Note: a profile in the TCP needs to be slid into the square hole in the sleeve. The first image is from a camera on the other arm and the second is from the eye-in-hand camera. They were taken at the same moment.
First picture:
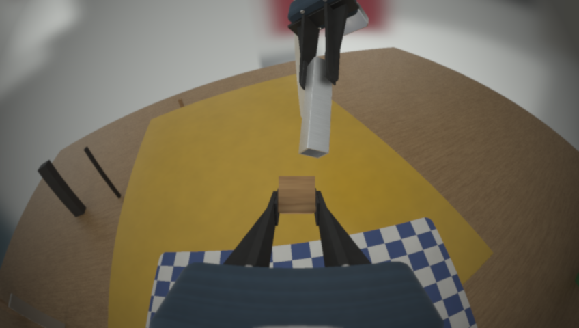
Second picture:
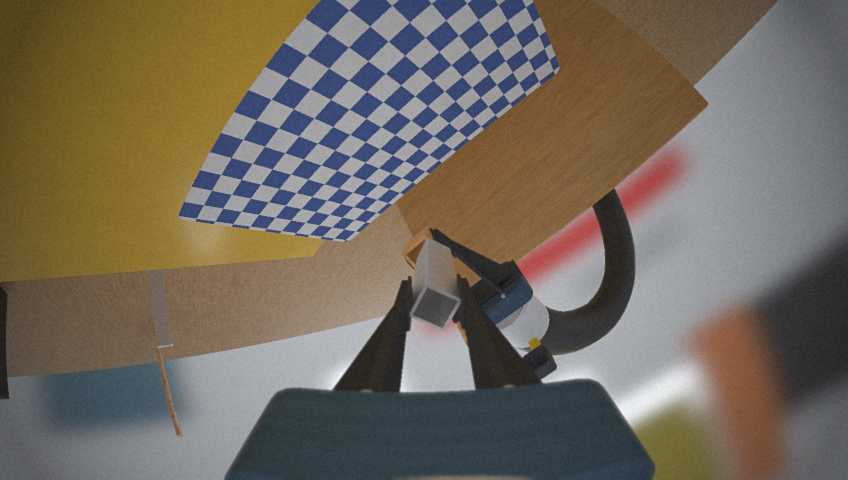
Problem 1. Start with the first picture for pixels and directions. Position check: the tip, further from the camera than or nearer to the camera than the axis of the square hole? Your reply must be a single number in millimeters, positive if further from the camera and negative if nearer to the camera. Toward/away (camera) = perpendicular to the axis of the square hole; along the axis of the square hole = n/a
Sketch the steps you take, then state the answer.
The first picture: tip at [313, 153], square hole at [296, 179]
The second picture: tip at [433, 254], square hole at [423, 256]
Let g be the gap along the axis, d the offset away from the first picture's camera, and s the offset to the right in the first picture
s ≈ 14.1 mm
In the first picture it looks 21.6 mm out along the axis: 0.98 g - 0.19 d + 0.01 s = 21.6
In the second picture it looks 6.8 mm across the axis (right is positive): -0.82 d + 0.57 s = 6.8
Solving: g = 22.2 mm, d = 1.5 mm
So: 1.5
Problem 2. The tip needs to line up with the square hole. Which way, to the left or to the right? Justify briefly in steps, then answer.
Tip at [313, 153], square hole at [296, 179]
Gap along the axis ≈ 22.2 mm
Pushed straight in, it lands at [314, 179]
Its miss has a component of 17.4 px to the right
Scale that way ≈ 1.23 px/mm
Offset = 17.4 / 1.23 = 14.1 mm
So: left
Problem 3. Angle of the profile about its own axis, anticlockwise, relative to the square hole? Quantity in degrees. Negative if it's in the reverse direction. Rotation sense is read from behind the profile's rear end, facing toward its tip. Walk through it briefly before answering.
Across its tip, its midline runs from [302, 150] to [323, 155]
Matched to the square hole, that would run from [301, 152] to [325, 154]
So it's rolled about 22° anticlockwise
So: 22
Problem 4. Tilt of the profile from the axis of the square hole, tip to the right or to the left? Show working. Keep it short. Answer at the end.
Tip at [313, 153]
50 mm back along its center line: [317, 102]
If it were straight, that would be at [311, 101]
The difference has a component of 6.1 px to the right
At about 1.08 px/mm, that's 6.1 / 1.08 = 5.6 mm
Its rear end leans asin(5.6 / 50) = 6° that way, so its tip points to the left
So: left
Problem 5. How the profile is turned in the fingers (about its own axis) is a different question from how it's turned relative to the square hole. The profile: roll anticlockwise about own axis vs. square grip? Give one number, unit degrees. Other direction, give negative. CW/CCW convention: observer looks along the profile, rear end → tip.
-28
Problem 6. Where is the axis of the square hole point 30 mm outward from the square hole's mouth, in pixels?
[296, 144]
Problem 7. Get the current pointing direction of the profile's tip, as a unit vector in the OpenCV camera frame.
[-0.11, 0.96, -0.25]
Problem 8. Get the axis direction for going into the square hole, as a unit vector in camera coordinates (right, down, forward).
[0.00, 0.97, -0.26]
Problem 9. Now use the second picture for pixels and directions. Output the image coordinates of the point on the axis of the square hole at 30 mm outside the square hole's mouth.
[419, 270]
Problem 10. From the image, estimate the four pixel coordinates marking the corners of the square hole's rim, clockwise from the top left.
[406, 254], [424, 239], [441, 257], [422, 272]
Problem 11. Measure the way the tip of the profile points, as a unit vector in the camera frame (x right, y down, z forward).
[0.02, -0.24, 0.97]
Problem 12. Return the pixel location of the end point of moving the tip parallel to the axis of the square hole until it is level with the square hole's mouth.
[435, 245]
